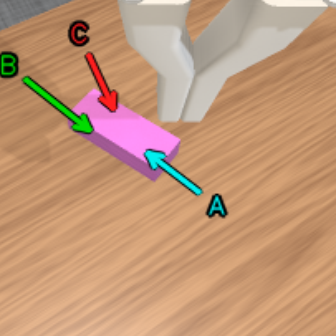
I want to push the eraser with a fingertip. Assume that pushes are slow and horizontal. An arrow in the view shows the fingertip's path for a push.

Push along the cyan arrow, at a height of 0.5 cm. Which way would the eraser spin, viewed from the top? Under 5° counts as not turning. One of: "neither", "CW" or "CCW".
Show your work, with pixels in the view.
The push goes from (198, 192) to (148, 153).
In the view, it goes mostly left.
The center of mass is at (123, 133).
The push's line passes through the center of mass.
Pushing left, through the center of mass, slides it with almost no turn.
Answer: neither
